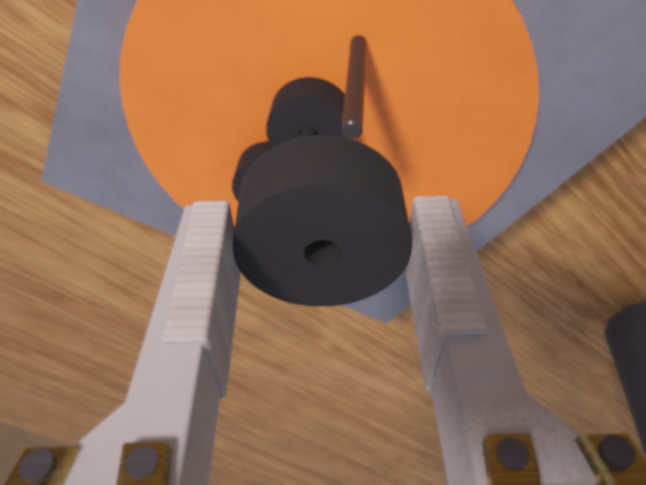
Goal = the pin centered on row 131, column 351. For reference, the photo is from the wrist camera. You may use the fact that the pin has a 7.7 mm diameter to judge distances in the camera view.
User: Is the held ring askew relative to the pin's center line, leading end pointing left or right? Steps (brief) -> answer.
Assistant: Leading end at (321, 202)
10 mm back along its center line: (322, 230)
If it were straight, that would be at (317, 231)
The difference has a component of 4.2 px right
At about 4.19 px/mm, that's 4.2 / 4.19 = 1.0 mm
Its back end leans asin(1.0 / 10) = 6° that way, so its leading end points left
Final answer: left
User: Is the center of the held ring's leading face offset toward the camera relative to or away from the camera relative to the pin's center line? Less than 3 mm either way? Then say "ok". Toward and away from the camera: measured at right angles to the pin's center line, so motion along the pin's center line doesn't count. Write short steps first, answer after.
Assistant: Leading end at (321, 202), pin at (351, 131)
Gap along the axis ≈ 57.8 mm
Pushed straight on, it lands at (336, 84)
Its miss has a component of 45.4 px toward the camera
Scale that way ≈ 2.56 px/mm
Offset = 45.4 / 2.56 = 17.7 mm
Final answer: toward
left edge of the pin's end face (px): (343, 130)
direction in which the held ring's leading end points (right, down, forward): [-0.02, -0.73, 0.69]
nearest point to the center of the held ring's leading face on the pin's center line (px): (342, 252)
